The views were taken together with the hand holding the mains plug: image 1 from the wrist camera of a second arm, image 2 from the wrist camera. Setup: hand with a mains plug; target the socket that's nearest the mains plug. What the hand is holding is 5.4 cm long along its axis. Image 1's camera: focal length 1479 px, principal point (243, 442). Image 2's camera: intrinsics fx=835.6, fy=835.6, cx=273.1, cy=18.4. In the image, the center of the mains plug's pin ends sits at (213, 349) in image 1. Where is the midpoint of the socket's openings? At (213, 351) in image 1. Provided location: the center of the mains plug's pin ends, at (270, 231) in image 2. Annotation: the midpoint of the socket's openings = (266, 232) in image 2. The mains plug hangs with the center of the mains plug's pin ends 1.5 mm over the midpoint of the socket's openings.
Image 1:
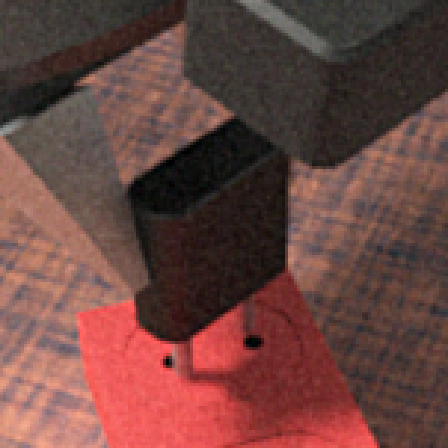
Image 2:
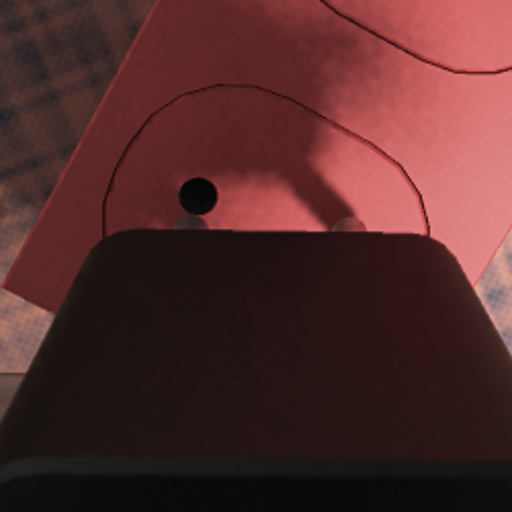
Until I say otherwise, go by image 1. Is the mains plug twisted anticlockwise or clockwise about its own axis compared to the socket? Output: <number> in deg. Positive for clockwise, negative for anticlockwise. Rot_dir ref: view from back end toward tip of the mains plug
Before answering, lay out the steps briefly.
Across its tip, its midline runs from (176, 377) to (249, 323)
Matched to the socket, that would run from (164, 361) to (263, 338)
So it's rolled about 28° anticlockwise
So: -28
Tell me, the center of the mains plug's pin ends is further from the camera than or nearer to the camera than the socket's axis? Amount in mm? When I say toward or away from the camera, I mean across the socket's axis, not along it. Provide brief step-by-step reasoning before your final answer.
Image 1: tip at (213, 349), socket at (213, 351)
Image 2: tip at (270, 231), socket at (266, 232)
Let g be the gap along the axis, d the offset away from image 1's camera, and s the offset to the right in image 1
s ≈ 0.2 mm
In image 1 it looks 0.5 mm out along the axis: 0.7 g + 0.72 d = 0.5
In image 2 it looks 0.4 mm across the axis (right is positive): -0.7 d - 0.71 s = 0.4
Solving: g = 1.5 mm, d = -0.8 mm
So: nearer, 0.8 mm
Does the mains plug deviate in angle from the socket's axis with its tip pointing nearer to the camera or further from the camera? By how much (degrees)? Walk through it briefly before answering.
Tip at (213, 349)
50 mm back along its center line: (210, 176)
If it were straight, that would be at (208, 174)
The difference has a component of 2.1 px nearer to the camera
At about 3.23 px/mm, that's 2.1 / 3.23 = 0.7 mm
Its back end leans asin(0.7 / 50) = 1° that way, so its tip points further from the camera
So: further, 1 degree
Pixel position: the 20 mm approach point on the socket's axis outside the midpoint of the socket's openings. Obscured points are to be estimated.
(210, 287)
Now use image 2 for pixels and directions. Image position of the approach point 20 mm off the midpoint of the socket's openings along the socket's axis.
(266, 311)
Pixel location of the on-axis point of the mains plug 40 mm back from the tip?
(274, 437)
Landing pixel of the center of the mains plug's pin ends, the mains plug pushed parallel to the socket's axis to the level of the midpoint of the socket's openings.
(270, 226)
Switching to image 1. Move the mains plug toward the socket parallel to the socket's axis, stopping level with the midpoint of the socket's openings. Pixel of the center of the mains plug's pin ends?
(214, 354)
